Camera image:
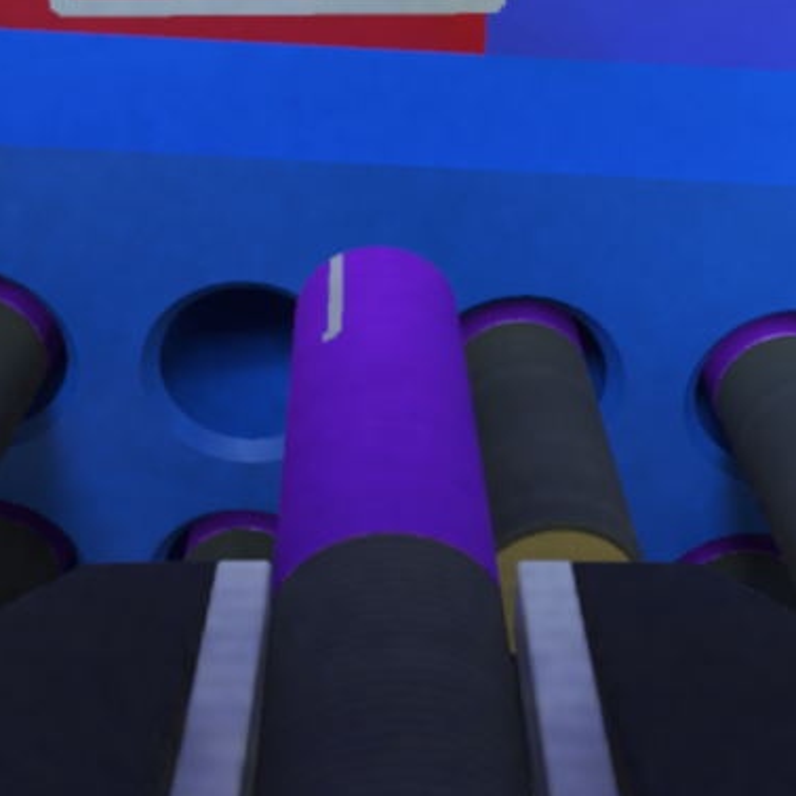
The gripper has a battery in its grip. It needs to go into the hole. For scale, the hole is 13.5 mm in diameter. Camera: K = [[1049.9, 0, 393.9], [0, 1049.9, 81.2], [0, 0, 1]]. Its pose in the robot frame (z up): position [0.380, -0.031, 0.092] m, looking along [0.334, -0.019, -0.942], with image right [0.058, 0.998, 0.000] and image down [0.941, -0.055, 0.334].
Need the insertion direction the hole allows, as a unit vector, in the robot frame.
[0.00, 0.00, -1.00]

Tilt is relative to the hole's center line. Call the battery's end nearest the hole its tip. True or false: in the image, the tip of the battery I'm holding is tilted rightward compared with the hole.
False

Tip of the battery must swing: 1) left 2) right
2

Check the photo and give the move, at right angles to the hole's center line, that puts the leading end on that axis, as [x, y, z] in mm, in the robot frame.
[8.8, -10.3, 0.0]

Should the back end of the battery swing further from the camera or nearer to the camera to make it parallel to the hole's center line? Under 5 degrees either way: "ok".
ok

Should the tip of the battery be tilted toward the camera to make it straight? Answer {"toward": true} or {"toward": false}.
{"toward": false}

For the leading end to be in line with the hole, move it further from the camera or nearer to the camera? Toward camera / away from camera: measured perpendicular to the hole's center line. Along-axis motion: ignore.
Further

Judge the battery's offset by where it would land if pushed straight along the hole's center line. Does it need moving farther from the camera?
Yes.

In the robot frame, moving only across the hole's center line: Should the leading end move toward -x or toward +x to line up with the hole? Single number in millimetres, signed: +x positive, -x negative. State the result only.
9

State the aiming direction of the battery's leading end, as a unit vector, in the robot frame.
[-0.06, -0.03, -1.00]
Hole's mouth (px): (246, 374)
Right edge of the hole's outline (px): (336, 385)
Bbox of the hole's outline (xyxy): [156, 295, 337, 449]
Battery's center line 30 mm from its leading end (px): (392, 765)
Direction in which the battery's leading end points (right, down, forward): [-0.04, -0.39, 0.92]
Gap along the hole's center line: 7 mm
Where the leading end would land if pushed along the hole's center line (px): (378, 262)
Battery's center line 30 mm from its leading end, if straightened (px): (364, 735)
